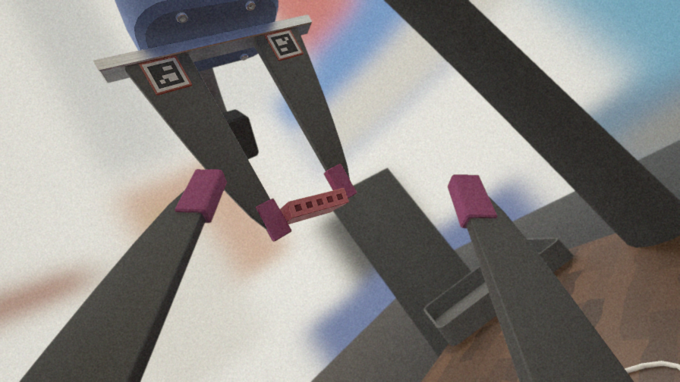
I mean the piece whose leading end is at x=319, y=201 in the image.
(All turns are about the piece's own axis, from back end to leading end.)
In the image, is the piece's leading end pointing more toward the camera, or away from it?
toward

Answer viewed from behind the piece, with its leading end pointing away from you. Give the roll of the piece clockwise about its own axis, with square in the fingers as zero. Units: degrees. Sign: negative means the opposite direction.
-13

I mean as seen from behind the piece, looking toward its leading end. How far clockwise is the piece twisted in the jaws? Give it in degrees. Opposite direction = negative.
-13
